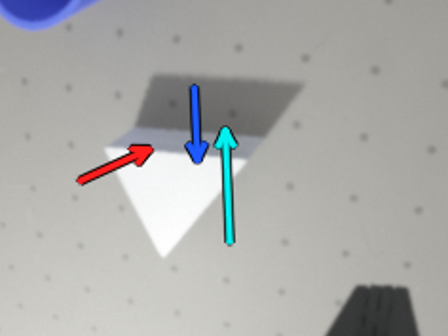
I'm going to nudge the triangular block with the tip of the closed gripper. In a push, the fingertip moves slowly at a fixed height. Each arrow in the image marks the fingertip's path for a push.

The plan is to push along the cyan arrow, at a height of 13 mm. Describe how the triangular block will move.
It slides, and turns counterclockwise by about 30° (seen from above).
